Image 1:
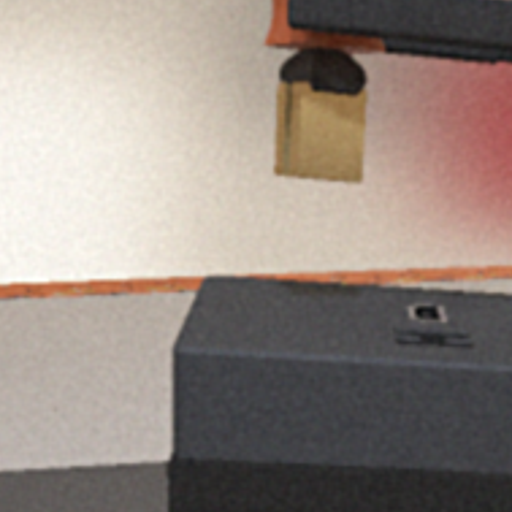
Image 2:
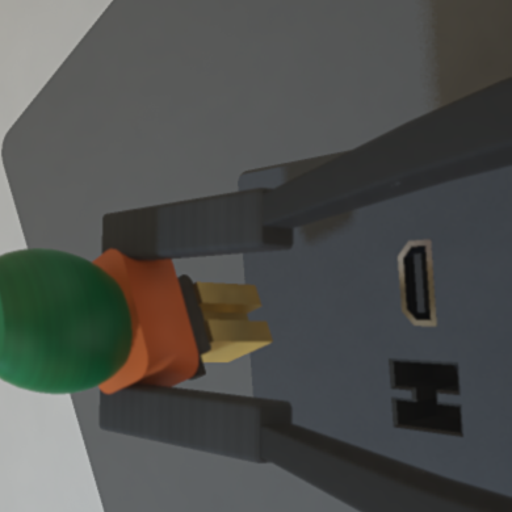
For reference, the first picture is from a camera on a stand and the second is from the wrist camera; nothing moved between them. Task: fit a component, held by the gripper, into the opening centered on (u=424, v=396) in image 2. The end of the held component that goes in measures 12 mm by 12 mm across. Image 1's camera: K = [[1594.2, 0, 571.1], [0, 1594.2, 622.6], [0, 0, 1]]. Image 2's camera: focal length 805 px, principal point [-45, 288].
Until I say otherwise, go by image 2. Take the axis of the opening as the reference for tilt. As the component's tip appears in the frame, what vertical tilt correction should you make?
Tip tilted up

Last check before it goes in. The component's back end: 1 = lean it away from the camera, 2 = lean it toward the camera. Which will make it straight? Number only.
1

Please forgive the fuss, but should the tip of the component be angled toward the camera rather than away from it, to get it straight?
Yes

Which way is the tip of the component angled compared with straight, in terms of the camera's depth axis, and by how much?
Away from the camera, 2°

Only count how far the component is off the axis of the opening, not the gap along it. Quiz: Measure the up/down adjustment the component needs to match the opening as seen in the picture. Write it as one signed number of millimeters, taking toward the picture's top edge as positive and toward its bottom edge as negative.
-20 mm

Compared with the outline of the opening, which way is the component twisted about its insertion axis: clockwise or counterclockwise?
It's twisted counterclockwise.

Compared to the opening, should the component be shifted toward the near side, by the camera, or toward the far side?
Toward the near side, 18 mm.

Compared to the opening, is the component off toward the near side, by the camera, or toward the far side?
Toward the far side, 18 mm.

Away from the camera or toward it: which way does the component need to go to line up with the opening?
toward

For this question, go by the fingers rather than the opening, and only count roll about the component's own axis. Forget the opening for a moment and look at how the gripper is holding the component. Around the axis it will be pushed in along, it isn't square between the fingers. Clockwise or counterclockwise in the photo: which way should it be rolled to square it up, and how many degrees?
clockwise, 22 degrees
